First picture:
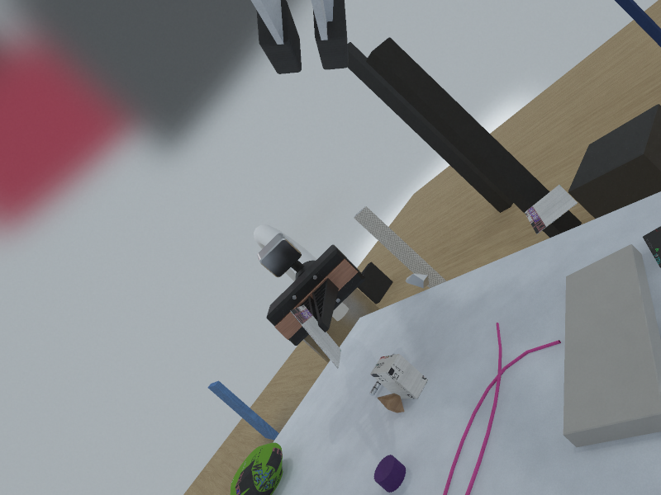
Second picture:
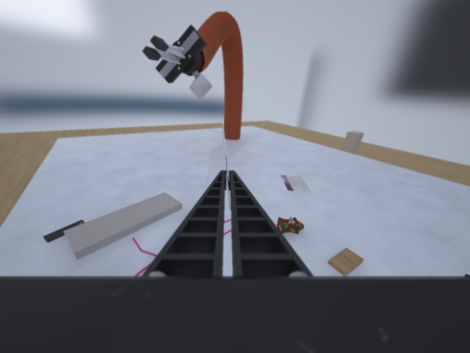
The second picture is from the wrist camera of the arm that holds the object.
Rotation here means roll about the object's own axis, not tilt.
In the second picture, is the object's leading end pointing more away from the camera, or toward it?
away
